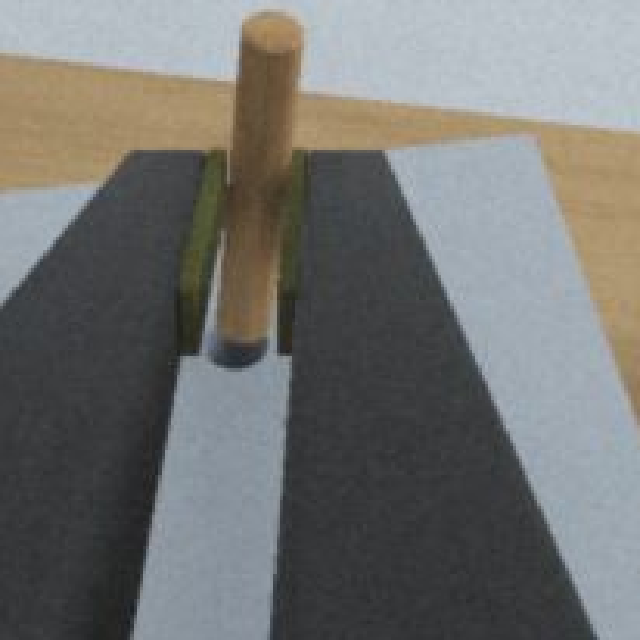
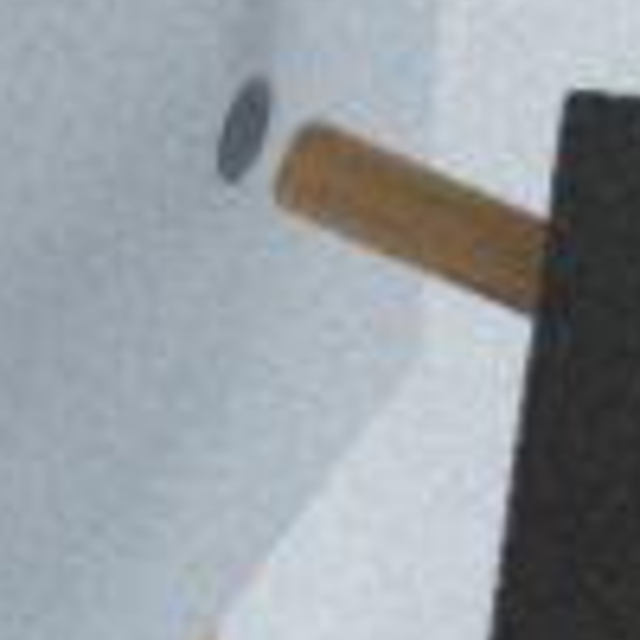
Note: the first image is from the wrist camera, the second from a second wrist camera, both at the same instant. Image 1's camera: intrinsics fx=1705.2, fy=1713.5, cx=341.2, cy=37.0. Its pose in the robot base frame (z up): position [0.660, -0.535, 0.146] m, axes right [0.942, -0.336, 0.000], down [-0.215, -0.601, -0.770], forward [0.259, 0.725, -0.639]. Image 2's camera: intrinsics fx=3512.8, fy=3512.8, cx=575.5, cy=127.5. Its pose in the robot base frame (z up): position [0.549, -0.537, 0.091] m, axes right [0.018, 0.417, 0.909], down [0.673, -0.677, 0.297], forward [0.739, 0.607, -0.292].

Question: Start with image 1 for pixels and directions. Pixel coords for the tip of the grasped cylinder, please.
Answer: (243, 324)
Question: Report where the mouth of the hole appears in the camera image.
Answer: (236, 344)
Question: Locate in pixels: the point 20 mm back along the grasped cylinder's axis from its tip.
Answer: (259, 167)
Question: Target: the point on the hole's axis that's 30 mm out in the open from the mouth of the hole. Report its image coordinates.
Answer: (222, 105)
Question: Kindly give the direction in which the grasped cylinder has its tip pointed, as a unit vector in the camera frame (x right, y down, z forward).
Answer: [-0.10, 0.77, 0.63]
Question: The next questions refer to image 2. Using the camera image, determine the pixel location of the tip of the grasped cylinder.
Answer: (293, 161)
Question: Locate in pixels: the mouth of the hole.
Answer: (245, 129)
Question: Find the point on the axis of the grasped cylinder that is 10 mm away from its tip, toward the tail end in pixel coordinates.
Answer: (461, 235)
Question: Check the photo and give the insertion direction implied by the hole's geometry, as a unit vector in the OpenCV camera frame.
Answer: [-0.91, -0.30, 0.29]
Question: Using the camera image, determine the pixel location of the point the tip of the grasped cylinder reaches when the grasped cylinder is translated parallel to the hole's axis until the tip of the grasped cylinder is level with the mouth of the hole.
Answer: (242, 143)
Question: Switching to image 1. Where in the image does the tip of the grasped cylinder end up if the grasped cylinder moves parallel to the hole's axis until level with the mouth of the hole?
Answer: (244, 346)
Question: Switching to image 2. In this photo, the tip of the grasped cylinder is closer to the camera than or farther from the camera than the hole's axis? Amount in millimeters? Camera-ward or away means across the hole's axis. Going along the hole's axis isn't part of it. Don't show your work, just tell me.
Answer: 0.2 mm farther
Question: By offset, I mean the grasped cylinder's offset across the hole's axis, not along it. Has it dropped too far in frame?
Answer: Yes
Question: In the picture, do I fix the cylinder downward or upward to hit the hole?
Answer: Fix it upward in the picture.
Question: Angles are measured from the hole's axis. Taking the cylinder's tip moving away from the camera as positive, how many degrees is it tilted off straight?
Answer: -4°
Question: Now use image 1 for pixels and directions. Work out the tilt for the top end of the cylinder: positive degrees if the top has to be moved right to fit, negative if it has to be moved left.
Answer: -6°
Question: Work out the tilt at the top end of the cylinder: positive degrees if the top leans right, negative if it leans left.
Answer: +6°
